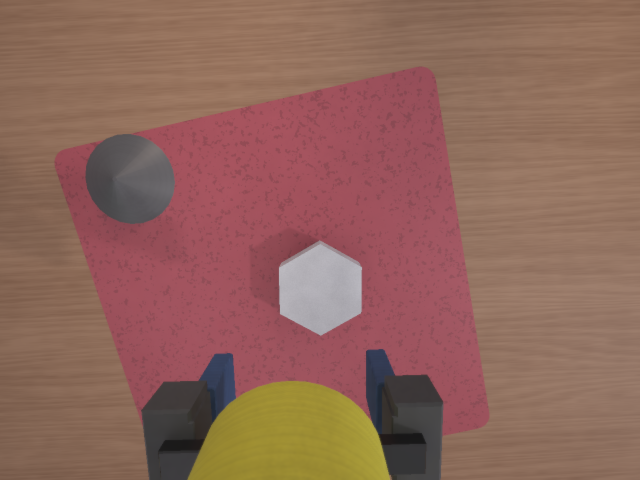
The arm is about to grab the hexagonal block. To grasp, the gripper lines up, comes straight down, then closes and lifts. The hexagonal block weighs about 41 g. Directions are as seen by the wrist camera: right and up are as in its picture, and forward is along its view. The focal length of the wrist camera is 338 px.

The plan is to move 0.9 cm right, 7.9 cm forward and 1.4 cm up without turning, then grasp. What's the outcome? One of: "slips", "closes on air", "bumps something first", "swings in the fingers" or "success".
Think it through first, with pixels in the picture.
Open fingertips: (274, 313) and (362, 311)
Their height above the table: 0.7 cm
Way in: clear.
The fingers overlap it by 0.9 cm from their tips.
Width at the pads: 5.6 cm
Once gripped, the pads press on it head-on.
Weight: about 41 g
Center of mass: (320, 287), 1.8 cm horizontally from the middle of where it's gripped
The pads can hold that.
Answer: success
